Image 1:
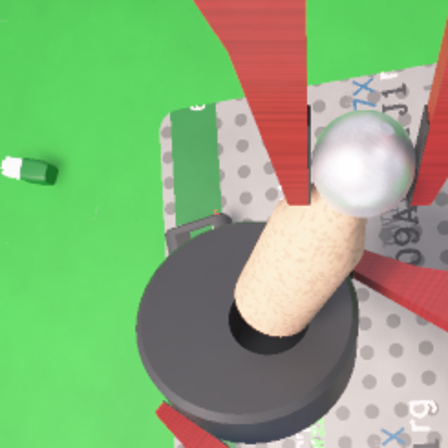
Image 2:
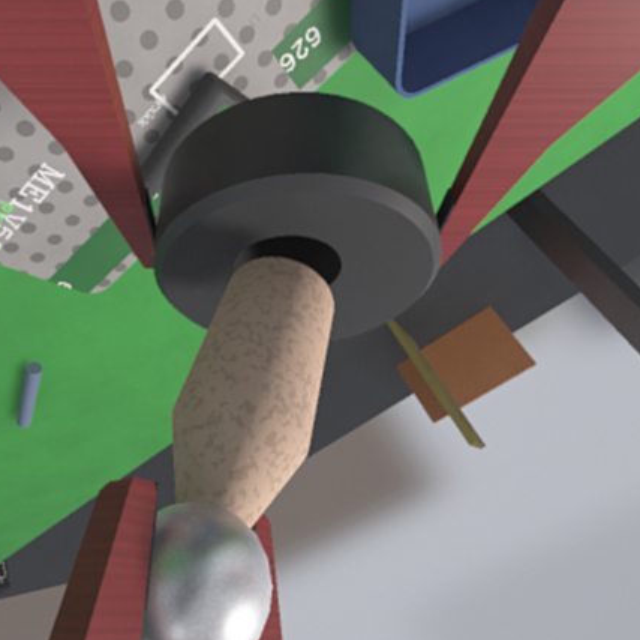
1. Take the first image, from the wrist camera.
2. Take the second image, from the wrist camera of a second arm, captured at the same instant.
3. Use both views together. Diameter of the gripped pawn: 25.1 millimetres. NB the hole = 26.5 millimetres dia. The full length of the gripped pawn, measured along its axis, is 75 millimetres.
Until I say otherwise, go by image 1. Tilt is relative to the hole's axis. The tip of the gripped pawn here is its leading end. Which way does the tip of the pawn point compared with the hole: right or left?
Left
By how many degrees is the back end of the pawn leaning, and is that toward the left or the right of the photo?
22.5°, toward the right.
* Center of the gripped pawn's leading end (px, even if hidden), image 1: (274, 299)
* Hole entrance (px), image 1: (269, 316)
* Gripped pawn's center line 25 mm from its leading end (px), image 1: (302, 257)
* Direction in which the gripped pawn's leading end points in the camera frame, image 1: [-0.35, 0.44, 0.83]
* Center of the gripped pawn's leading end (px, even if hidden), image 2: (279, 301)
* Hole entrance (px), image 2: (287, 270)
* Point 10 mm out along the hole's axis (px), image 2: (288, 305)
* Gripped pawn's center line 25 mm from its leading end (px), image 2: (254, 381)
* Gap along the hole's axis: 10 mm
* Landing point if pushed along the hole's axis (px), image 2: (278, 265)
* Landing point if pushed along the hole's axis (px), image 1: (277, 313)
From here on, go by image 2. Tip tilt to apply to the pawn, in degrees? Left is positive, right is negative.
+12.1°
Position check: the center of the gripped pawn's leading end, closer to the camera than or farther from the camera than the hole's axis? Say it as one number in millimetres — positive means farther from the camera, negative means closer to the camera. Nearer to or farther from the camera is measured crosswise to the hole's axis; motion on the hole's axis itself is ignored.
-2
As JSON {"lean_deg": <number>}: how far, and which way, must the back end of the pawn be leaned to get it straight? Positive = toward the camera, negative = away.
{"lean_deg": -19.5}
